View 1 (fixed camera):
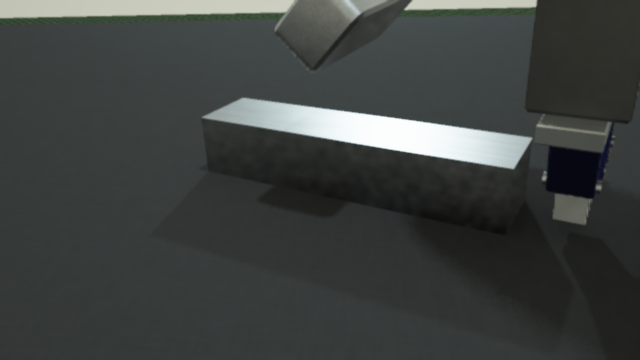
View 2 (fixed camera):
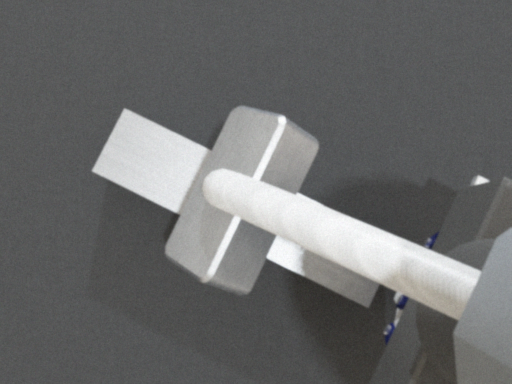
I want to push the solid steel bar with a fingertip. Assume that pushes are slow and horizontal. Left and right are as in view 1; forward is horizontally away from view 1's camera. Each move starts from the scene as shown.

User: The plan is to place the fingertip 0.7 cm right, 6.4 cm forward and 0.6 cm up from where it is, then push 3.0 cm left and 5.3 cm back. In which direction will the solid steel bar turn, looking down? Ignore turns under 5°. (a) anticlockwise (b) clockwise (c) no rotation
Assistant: b

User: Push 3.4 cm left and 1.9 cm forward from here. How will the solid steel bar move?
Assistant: It slides along with almost no turn.

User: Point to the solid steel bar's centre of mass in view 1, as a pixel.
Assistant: (354, 156)
